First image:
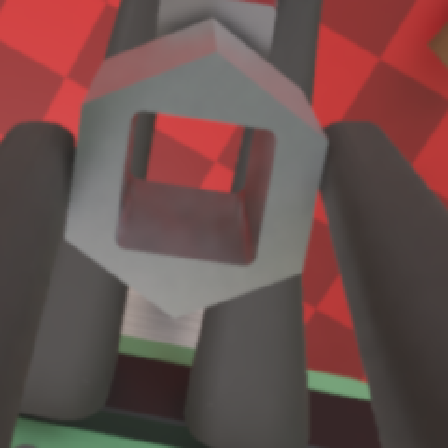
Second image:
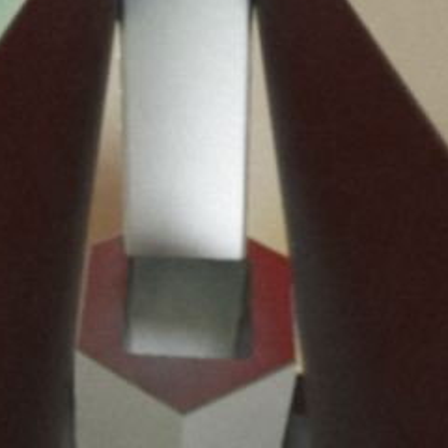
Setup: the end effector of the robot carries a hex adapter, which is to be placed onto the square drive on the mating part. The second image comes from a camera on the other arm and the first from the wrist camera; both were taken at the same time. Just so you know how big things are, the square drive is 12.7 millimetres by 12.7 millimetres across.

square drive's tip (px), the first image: [211, 51]
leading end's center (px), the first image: [194, 130]
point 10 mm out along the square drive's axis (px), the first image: [203, 89]
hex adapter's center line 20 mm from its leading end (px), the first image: [194, 181]
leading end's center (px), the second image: [188, 299]
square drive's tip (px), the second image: [187, 221]
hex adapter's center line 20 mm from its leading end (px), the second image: [178, 407]
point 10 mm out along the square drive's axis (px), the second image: [187, 296]
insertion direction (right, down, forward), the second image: [0.00, -0.92, -0.38]
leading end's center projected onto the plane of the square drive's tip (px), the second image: [188, 267]
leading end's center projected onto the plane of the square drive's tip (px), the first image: [198, 114]
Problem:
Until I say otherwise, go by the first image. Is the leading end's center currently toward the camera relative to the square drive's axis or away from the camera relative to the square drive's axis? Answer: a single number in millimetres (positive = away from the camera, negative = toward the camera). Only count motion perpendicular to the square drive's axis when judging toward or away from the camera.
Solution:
+8.0
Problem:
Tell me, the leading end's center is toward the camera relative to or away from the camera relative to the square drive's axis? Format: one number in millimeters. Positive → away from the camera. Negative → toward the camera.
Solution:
+8.0
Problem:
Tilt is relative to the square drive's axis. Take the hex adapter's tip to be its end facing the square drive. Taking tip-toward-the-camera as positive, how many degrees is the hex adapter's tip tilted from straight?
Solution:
-15 degrees
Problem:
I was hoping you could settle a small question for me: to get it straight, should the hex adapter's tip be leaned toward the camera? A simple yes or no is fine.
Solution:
Yes
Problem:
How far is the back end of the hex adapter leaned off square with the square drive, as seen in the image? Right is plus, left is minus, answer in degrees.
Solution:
3°
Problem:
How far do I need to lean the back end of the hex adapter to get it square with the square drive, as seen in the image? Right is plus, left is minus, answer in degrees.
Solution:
-3°
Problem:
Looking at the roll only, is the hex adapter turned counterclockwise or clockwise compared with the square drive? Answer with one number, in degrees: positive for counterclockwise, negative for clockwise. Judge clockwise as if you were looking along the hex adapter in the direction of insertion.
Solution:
-1
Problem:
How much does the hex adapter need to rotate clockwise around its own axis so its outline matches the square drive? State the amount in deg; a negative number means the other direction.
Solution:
-1
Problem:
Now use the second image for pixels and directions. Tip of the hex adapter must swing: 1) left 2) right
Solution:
1
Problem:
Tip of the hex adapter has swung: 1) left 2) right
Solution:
2
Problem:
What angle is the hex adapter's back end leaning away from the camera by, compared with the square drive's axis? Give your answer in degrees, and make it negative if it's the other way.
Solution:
+15
